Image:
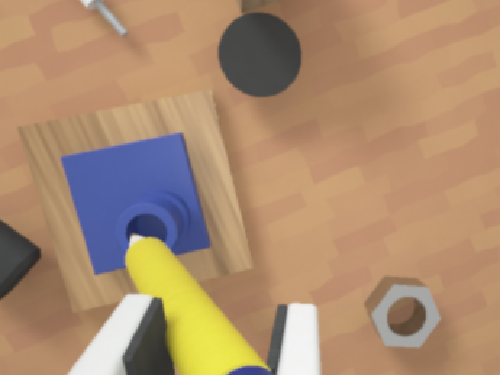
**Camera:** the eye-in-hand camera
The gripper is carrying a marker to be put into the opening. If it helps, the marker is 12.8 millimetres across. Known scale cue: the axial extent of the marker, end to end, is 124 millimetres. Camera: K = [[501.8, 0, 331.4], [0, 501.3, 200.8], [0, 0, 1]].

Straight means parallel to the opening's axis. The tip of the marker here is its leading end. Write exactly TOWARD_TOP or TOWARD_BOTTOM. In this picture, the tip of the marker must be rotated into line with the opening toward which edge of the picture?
TOWARD_BOTTOM

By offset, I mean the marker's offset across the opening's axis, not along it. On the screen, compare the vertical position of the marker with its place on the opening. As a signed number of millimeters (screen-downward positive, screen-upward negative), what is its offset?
-2 mm

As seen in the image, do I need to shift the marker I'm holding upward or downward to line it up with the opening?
downward

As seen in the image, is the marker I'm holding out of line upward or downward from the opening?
upward

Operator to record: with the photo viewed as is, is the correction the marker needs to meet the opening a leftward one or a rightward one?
Rightward

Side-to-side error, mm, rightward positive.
-1 mm

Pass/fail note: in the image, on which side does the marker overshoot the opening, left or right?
Left

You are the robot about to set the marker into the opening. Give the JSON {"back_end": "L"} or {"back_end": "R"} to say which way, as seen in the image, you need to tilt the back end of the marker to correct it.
{"back_end": "L"}

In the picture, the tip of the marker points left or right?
left

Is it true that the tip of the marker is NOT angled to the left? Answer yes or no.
no
